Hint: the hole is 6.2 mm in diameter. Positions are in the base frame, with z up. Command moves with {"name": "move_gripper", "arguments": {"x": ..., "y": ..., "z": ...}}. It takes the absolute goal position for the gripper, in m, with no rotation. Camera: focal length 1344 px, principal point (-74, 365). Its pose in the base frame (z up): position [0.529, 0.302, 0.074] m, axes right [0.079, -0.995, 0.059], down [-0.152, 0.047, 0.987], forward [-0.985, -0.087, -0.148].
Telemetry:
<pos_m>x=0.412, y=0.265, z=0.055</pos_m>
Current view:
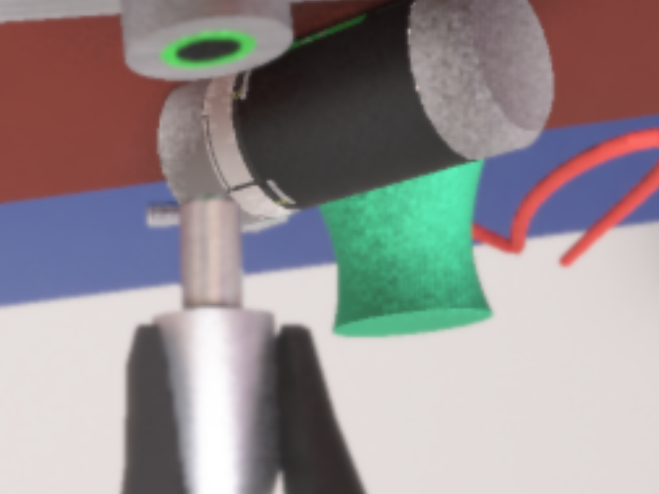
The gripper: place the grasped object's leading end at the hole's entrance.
{"name": "move_gripper", "arguments": {"x": 0.413, "y": 0.264, "z": 0.041}}
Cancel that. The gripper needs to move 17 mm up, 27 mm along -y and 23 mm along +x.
{"name": "move_gripper", "arguments": {"x": 0.435, "y": 0.238, "z": 0.072}}
